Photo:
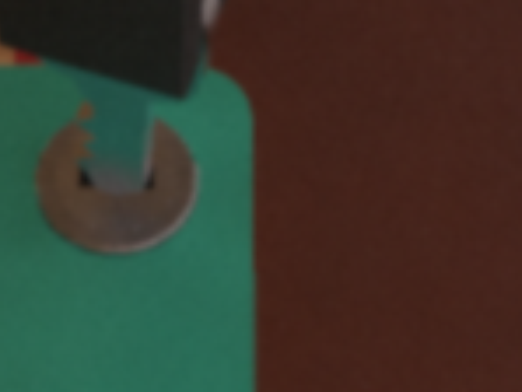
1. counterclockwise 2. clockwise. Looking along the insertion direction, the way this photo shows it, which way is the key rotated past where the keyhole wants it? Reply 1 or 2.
2
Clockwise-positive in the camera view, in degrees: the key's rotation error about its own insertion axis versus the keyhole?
19°
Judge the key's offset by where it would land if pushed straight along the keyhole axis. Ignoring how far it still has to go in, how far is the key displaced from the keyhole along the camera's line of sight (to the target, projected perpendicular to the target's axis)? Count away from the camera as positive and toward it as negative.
-3 mm
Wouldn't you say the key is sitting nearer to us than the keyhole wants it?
Yes
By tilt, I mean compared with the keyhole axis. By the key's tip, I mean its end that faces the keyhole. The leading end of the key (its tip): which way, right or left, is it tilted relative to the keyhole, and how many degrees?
Left, 2°
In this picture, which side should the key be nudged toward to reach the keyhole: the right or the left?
It should be nudged toward the right.
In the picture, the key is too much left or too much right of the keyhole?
Too much left
